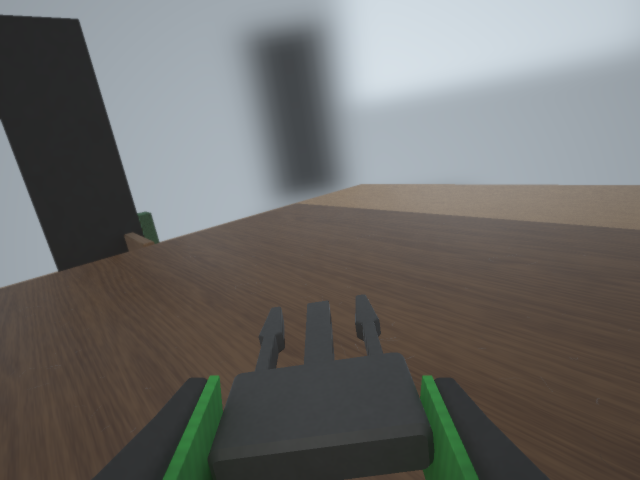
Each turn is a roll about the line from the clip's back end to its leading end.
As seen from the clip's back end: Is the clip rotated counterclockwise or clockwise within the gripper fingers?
counterclockwise
